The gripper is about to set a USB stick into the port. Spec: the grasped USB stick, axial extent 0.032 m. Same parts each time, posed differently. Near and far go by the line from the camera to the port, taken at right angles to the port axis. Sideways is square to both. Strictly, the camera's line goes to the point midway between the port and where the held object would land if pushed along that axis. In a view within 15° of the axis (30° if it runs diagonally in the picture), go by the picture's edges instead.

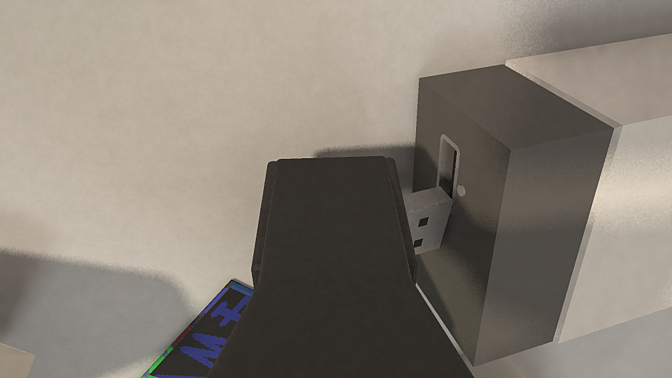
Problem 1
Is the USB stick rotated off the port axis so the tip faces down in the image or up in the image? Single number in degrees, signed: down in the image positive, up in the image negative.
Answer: -1

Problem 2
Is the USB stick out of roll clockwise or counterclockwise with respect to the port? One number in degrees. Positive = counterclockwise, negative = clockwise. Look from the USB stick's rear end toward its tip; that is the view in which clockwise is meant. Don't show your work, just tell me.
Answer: -8

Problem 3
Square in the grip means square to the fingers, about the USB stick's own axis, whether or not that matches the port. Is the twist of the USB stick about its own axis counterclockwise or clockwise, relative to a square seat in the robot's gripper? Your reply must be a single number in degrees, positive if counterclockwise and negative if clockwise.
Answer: -7

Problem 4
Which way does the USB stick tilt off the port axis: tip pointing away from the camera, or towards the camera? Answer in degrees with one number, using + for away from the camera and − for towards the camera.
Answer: +7
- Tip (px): (440, 217)

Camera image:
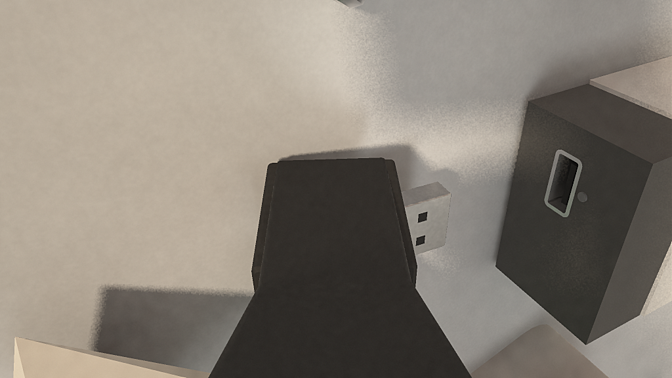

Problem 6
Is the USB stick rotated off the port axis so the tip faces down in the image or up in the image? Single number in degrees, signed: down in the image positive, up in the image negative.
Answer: +3

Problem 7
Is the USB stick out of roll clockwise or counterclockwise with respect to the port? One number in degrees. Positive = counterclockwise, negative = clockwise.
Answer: 0

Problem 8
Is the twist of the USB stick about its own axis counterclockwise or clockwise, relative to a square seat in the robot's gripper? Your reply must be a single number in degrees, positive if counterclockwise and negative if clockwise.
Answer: 0

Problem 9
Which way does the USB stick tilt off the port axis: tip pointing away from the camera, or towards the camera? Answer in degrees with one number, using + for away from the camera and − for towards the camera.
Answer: -3
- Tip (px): (441, 213)

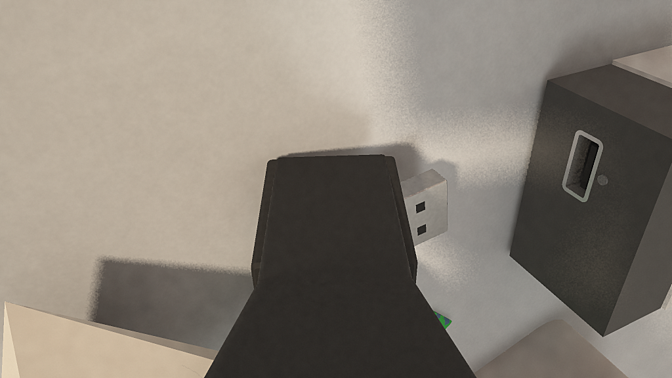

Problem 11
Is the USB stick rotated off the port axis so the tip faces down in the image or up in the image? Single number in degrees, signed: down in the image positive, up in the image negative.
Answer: -5

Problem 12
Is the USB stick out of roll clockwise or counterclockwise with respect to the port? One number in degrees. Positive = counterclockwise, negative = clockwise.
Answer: 0

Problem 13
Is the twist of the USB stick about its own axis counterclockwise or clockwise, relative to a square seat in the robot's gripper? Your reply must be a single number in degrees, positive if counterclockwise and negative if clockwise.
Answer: 0

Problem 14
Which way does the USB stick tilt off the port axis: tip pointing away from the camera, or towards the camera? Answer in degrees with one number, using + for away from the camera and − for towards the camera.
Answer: -6
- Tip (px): (440, 200)

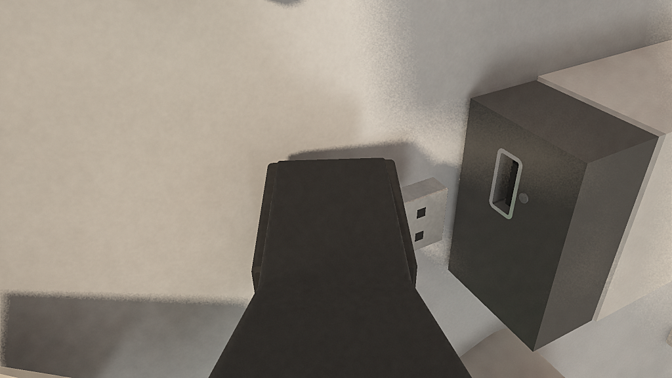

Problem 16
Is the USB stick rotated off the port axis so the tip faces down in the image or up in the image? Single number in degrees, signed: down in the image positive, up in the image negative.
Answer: 0

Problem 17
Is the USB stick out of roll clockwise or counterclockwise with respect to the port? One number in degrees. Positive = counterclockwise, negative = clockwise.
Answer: 0

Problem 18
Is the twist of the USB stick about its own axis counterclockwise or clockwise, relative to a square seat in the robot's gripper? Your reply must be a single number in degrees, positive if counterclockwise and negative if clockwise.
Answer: 0

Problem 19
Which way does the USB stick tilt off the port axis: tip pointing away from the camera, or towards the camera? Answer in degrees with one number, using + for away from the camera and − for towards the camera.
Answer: 0
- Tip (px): (438, 208)

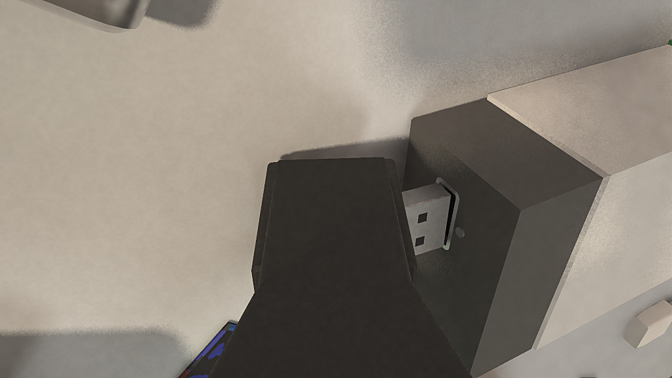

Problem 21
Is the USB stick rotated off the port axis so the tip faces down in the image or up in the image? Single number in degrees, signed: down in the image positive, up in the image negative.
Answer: +4

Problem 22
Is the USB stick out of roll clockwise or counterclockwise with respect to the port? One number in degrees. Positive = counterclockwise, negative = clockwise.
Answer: +5

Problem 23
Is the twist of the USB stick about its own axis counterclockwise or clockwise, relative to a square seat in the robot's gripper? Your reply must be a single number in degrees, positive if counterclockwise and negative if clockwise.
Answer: 0

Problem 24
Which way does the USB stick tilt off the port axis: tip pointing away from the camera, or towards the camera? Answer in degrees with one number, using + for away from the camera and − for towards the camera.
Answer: -1
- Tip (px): (441, 215)

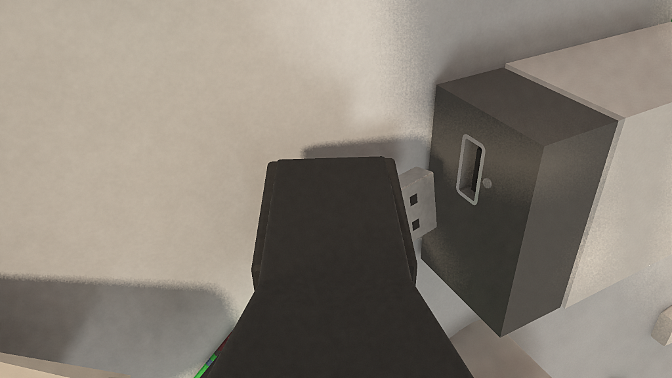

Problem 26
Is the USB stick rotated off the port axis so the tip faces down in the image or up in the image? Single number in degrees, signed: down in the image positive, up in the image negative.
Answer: -8

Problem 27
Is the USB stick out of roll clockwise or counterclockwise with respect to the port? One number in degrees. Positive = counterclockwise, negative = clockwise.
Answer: +10

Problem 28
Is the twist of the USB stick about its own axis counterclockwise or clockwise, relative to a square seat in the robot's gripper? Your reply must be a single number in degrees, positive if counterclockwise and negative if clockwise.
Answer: +10

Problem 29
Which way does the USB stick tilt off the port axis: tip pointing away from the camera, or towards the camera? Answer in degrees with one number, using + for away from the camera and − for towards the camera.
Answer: +8
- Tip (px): (427, 196)

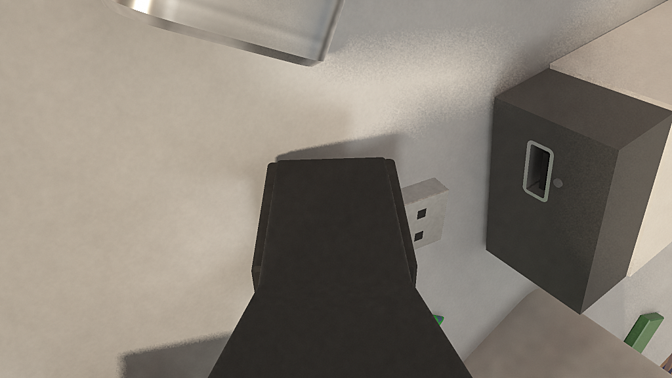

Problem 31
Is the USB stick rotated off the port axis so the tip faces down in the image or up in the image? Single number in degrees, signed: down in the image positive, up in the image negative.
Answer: +10

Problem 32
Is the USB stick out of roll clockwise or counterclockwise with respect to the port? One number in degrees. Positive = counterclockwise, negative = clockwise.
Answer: -3

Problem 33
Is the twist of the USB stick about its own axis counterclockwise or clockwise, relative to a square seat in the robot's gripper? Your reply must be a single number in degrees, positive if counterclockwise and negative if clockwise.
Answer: -3
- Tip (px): (438, 208)

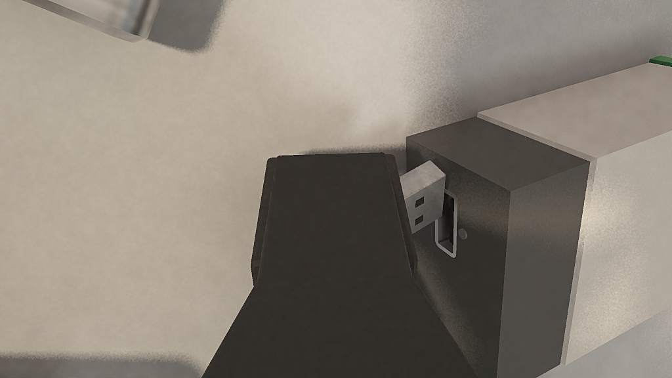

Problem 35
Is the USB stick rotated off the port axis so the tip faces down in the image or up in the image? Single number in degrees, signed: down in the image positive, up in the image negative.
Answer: -10

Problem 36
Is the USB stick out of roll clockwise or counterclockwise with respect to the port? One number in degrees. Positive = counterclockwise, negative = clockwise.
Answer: -19

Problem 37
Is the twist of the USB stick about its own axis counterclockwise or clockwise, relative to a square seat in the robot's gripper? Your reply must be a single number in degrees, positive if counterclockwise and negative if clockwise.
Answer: -11

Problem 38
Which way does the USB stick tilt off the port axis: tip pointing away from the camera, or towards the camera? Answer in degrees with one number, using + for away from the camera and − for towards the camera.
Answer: -7
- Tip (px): (436, 188)
